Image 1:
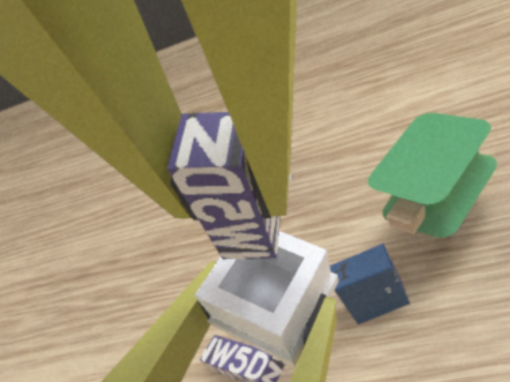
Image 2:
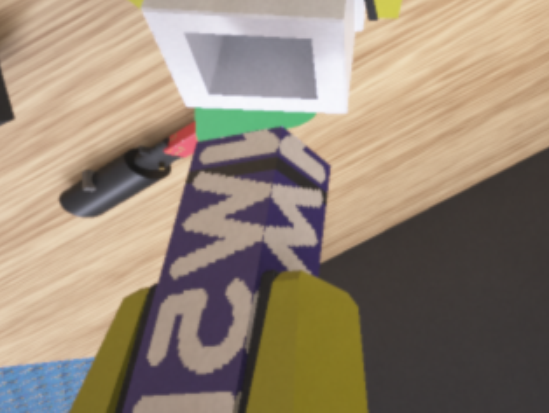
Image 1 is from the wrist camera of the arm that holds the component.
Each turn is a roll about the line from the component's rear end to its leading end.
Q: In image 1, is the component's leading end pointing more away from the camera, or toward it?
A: away
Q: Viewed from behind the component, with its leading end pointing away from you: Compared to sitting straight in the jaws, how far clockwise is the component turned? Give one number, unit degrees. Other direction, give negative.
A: 0
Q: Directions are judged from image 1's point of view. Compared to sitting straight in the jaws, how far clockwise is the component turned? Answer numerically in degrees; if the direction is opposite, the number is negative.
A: 0
